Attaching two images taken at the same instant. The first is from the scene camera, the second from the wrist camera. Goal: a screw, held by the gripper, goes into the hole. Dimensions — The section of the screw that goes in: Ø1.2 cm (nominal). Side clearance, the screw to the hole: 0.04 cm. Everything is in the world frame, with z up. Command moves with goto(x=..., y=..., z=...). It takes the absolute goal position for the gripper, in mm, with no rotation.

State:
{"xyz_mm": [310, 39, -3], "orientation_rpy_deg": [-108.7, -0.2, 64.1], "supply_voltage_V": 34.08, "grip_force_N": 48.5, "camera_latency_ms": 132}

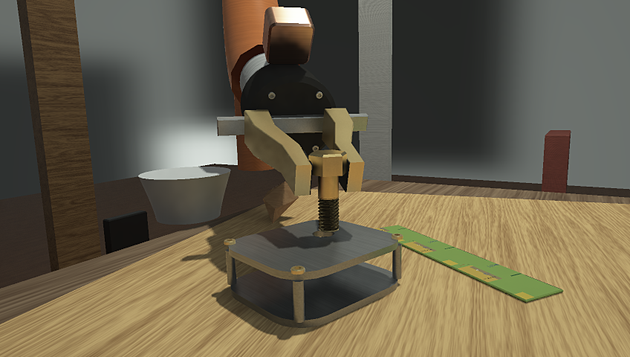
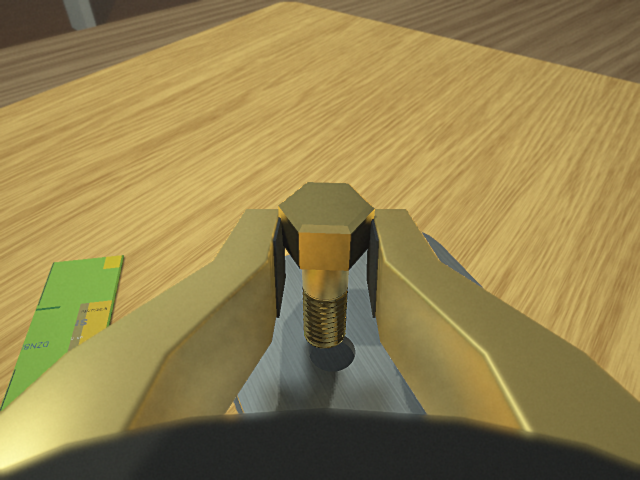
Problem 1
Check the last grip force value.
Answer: 48.5 N

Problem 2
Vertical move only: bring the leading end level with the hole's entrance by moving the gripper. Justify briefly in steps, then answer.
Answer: Now at [310, 39, -3]
Move by [0, 0, -3]
x: 310 + 0 = 310
y: 39 + 0 = 39
z: -3 - 3 = -6
Answer: goto(x=310, y=39, z=-6)
